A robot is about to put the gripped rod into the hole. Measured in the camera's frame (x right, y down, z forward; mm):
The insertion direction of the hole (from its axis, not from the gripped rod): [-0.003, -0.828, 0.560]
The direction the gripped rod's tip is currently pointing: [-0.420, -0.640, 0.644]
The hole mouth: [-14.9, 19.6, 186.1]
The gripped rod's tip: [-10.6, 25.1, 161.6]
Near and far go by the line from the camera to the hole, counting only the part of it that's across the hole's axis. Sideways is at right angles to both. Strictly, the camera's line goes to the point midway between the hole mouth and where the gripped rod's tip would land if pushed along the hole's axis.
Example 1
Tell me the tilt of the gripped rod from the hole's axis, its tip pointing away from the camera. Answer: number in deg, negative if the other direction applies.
+13

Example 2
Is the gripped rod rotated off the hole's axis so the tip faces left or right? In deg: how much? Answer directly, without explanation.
24° left

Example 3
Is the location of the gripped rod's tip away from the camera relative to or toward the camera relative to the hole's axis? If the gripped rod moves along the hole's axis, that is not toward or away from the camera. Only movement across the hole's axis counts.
toward

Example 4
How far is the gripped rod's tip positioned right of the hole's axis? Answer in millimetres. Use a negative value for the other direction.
+2.8
